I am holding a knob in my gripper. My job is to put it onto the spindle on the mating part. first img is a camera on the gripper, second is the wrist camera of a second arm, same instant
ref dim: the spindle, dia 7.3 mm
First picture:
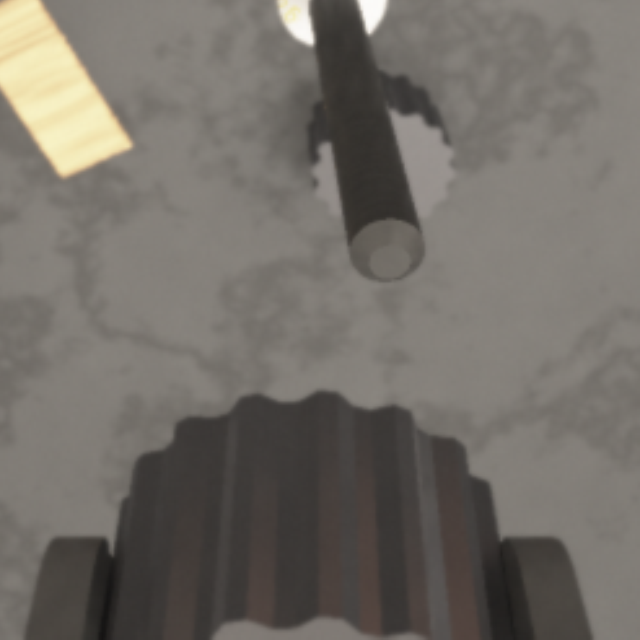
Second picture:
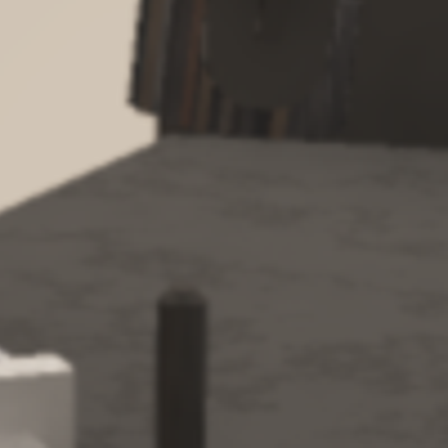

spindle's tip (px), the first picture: (389, 262)
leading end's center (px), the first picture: (307, 520)
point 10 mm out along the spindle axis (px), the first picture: (405, 333)
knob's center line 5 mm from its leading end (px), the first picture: (307, 581)
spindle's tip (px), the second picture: (182, 287)
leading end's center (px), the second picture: (235, 116)
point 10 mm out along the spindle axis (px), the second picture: (183, 215)
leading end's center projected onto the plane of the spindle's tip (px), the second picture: (231, 302)
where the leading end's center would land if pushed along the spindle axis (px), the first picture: (289, 308)
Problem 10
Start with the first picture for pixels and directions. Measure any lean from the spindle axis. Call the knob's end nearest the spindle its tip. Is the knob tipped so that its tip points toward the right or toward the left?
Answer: Its tip points toward the right.
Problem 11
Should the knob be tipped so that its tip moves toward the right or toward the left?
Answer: Its tip should move toward the left.
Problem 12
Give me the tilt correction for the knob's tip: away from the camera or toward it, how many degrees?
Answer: Away from the camera, 5°
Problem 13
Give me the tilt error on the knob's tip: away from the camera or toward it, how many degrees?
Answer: Toward the camera, 5°
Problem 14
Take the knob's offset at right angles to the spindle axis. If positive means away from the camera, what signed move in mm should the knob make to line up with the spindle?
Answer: -3.7 mm
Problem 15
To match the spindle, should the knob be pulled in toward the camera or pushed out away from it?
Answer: Pulled in
